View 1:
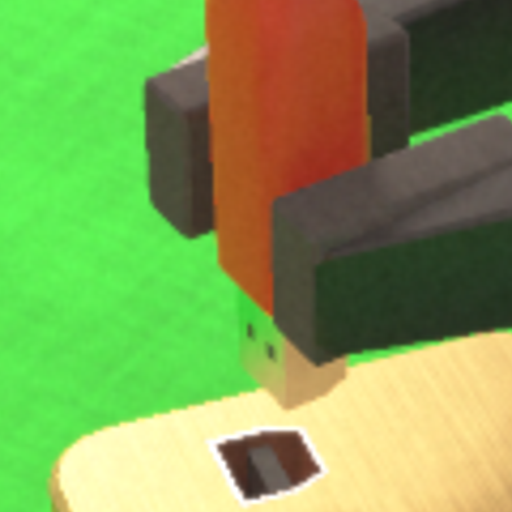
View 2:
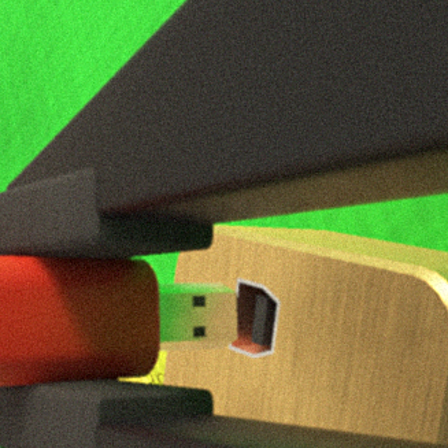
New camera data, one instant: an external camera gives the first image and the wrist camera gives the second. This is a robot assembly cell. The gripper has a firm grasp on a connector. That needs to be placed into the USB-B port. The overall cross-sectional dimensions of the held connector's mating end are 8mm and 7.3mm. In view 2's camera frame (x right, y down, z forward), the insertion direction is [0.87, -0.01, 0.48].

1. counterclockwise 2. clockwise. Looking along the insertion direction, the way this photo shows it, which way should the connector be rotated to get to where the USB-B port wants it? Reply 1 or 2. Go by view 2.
2
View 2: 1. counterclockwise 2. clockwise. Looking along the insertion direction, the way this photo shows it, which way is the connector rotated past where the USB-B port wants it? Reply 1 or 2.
1
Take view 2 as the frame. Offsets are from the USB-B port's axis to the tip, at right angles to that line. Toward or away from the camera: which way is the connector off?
Toward the camera
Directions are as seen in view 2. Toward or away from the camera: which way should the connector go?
Away from the camera
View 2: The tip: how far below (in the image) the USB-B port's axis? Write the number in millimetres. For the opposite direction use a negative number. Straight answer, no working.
-0.6
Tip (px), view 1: (297, 375)
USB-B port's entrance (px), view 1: (269, 462)
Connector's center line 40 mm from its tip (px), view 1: (284, 15)
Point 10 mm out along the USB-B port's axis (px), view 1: (267, 379)
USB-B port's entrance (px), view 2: (254, 320)
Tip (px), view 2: (219, 315)
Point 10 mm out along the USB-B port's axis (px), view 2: (191, 321)
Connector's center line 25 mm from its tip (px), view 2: (35, 320)
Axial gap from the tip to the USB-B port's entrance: 8.3 mm
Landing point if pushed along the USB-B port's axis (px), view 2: (272, 315)
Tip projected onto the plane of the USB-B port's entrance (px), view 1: (299, 444)
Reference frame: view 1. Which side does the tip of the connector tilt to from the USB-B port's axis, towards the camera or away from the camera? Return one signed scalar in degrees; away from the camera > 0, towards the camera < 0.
1
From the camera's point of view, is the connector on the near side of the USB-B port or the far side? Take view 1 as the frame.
The far side.
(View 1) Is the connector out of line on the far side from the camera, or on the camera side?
On the far side from the camera, 2.3 mm.
